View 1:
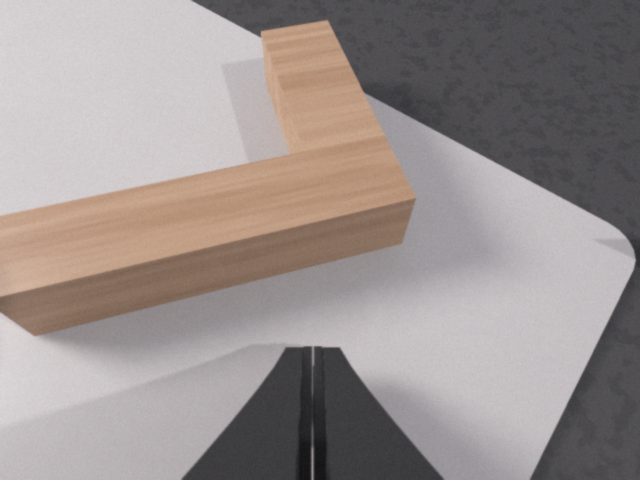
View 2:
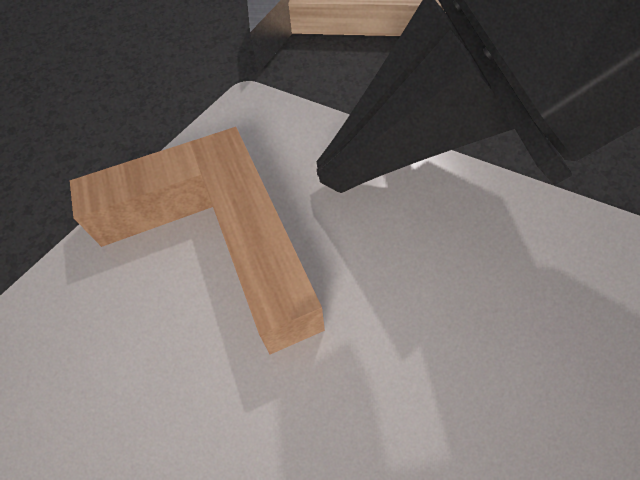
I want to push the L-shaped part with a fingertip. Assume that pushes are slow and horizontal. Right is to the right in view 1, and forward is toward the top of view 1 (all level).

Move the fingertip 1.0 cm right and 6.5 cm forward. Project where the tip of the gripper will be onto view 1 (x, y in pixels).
(343, 178)

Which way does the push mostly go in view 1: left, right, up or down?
up

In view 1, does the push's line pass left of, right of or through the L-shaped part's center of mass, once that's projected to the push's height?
Right of it

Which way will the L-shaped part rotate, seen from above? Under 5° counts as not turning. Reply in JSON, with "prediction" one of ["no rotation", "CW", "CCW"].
{"prediction": "CCW"}

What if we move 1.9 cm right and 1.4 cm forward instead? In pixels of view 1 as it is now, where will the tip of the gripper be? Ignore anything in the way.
(381, 321)
